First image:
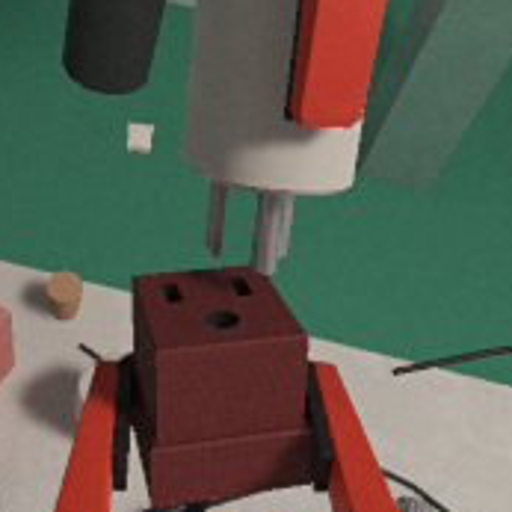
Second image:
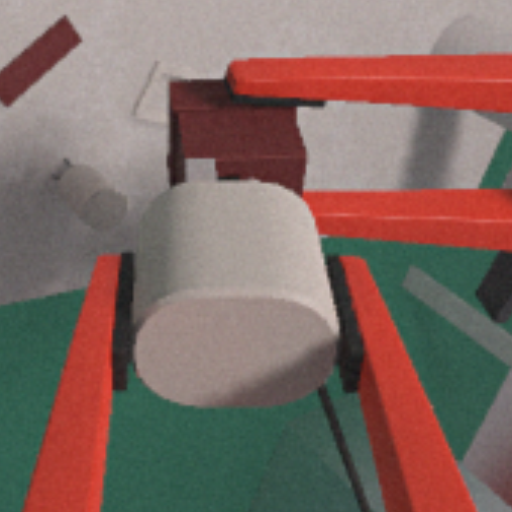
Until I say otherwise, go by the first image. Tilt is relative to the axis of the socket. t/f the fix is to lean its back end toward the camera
true
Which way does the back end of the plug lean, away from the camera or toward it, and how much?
Away from the camera, 7 degrees.
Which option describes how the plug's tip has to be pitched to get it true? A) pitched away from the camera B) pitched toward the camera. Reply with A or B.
A
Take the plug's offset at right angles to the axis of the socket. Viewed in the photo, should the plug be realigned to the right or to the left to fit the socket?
Left
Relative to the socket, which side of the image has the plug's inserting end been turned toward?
Left
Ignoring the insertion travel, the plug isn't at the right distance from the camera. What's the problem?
It's too far from the camera.
